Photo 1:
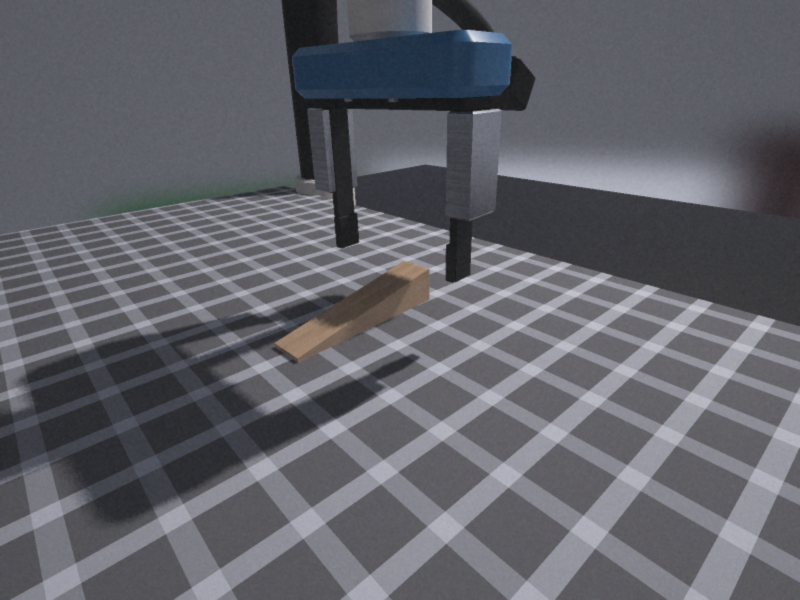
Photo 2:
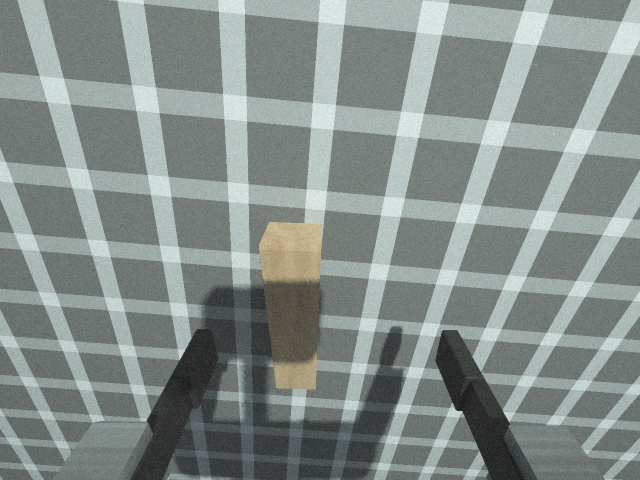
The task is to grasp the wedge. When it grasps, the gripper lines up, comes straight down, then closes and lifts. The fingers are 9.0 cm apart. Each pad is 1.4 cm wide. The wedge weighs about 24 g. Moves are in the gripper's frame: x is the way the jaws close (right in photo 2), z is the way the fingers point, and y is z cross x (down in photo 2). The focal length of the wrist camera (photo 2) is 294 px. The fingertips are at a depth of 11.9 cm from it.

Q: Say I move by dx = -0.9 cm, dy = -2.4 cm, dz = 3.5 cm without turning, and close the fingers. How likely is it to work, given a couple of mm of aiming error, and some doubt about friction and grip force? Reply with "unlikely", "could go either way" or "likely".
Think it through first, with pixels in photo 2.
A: Open fingertips: (212, 252) and (402, 252)
Their height above the table: 0.8 cm
Way in: clear.
The fingers overlap it by 1.6 cm from their tips.
Width at the pads: 2.6 cm
Once gripped, the pads press on it head-on.
Weight: about 24 g
Center of mass: (294, 304), 3.1 cm horizontally from the middle of where it's gripped
The pads can hold that.
Answer: likely
